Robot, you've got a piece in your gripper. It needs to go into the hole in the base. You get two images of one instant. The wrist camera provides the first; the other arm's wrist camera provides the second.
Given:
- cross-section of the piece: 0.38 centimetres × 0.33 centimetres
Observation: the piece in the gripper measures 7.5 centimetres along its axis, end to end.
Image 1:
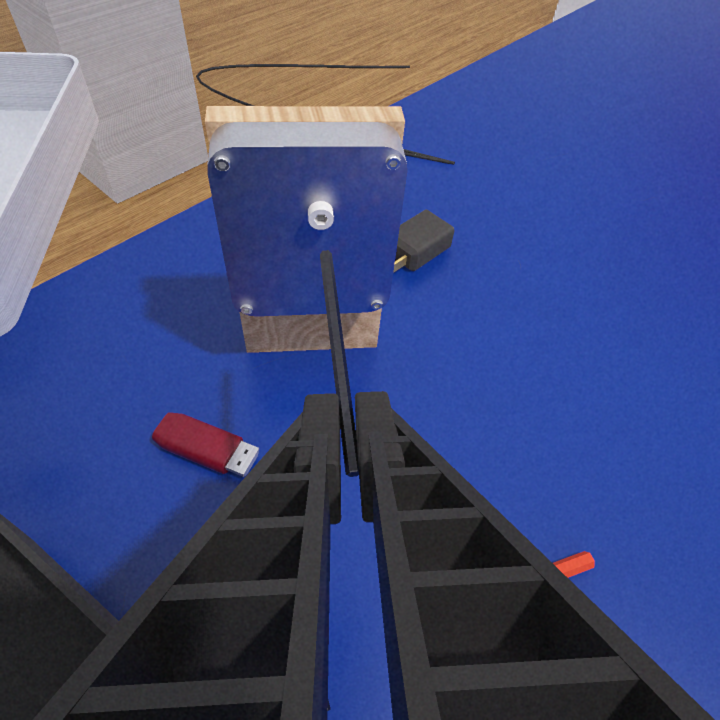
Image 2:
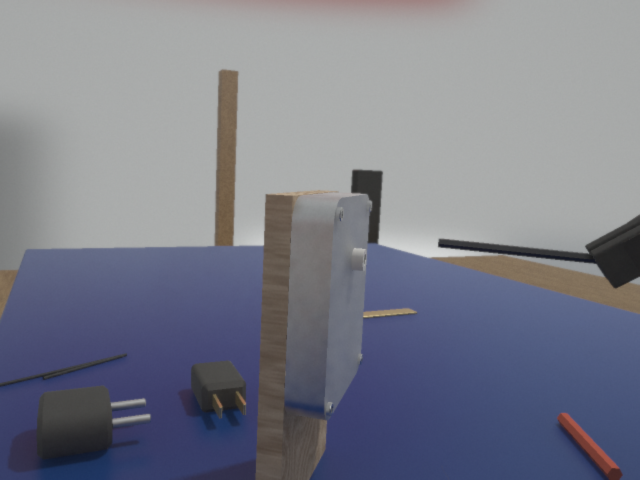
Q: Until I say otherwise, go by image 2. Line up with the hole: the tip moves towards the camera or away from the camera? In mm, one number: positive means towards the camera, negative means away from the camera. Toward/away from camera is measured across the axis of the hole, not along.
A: -1.4
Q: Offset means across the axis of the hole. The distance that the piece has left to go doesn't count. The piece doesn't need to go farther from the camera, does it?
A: Yes, it does.
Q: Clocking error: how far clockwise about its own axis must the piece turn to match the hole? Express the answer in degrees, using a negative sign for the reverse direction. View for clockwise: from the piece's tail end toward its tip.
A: 3
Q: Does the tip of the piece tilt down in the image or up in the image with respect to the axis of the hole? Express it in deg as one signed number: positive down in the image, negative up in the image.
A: -1
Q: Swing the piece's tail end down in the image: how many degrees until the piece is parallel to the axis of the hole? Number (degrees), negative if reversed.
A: -1
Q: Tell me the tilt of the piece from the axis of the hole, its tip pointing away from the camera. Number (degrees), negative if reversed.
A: -2
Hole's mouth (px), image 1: (321,219)
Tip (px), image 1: (325,253)
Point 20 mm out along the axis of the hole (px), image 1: (324,257)
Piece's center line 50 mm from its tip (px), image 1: (342,386)
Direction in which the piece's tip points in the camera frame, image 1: [-0.13, -0.82, 0.56]
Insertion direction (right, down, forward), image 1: [-0.10, -0.80, 0.59]
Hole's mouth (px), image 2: (364,260)
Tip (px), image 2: (438,242)
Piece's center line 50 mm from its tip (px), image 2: (576,257)
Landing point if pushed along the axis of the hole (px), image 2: (366,237)
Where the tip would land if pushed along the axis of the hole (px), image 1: (320,197)
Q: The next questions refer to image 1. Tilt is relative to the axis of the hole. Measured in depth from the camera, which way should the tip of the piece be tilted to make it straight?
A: Away from the camera
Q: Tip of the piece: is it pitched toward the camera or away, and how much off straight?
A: Toward, 2°
